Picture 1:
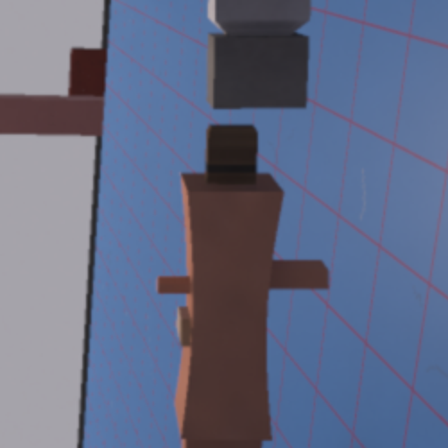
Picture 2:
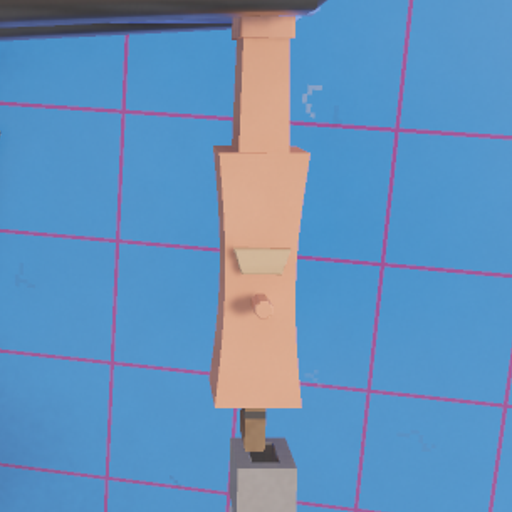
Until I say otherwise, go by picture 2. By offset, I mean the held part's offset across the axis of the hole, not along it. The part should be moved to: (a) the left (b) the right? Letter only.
b
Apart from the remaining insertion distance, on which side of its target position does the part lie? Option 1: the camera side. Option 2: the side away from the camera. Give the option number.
1
